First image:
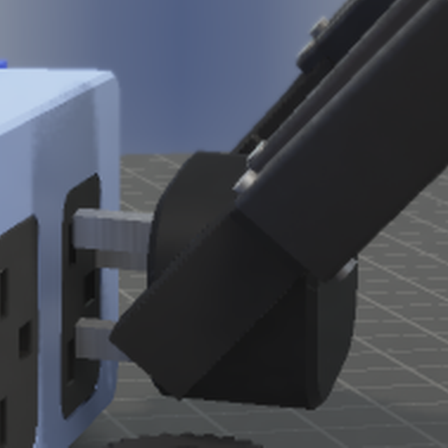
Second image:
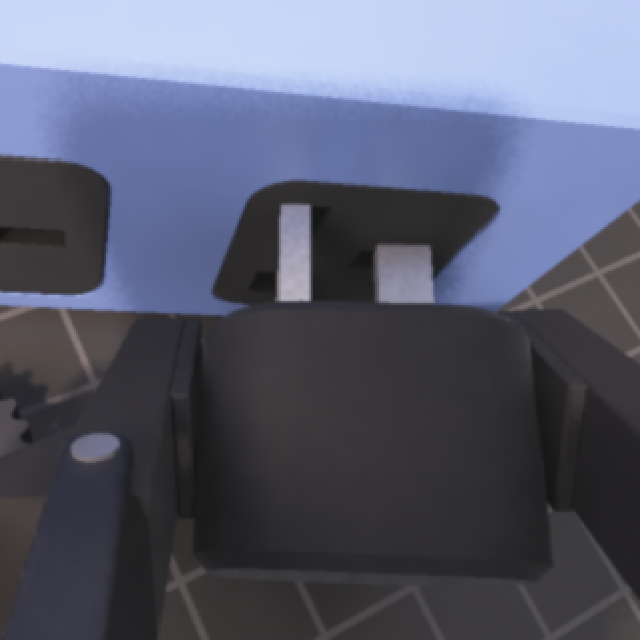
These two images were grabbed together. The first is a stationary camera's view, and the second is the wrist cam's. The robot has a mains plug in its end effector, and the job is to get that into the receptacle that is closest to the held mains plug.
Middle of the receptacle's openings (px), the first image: (81, 294)
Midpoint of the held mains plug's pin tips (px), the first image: (88, 264)
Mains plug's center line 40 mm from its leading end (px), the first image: (294, 281)
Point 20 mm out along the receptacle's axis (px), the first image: (185, 298)
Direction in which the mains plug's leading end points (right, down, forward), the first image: [-0.98, -0.05, 0.21]
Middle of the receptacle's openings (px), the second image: (341, 257)
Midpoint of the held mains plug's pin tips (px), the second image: (352, 247)
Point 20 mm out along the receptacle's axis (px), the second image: (352, 374)
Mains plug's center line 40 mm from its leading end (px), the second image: (358, 513)
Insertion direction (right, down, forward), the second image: [-0.03, -0.92, 0.39]
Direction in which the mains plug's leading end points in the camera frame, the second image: [0.04, -0.93, 0.37]
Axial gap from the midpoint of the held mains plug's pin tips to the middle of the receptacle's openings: 1.2 mm
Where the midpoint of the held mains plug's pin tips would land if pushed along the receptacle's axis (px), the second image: (352, 240)
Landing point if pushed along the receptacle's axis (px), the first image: (81, 263)
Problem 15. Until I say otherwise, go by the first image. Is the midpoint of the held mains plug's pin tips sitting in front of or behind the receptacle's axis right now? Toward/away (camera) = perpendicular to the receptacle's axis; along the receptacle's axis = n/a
In front
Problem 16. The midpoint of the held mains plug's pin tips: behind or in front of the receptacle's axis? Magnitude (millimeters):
In front, 1.2 mm
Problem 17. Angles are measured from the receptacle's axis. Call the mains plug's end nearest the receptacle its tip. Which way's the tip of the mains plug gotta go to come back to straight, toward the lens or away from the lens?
Toward
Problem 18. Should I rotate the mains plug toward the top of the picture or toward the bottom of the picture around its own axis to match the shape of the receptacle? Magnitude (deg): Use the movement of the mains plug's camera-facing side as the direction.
Up, 13 deg
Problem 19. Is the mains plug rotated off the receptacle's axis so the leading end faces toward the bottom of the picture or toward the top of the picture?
Up
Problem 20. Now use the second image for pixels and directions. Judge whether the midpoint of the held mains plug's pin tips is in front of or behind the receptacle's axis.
In front
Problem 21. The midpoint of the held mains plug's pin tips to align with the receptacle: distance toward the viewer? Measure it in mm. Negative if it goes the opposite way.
-5.6
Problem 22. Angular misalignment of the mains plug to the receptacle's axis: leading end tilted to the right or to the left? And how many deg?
Right, 4 deg
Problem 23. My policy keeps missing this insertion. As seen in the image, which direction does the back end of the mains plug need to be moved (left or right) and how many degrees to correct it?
Right, 4 degrees
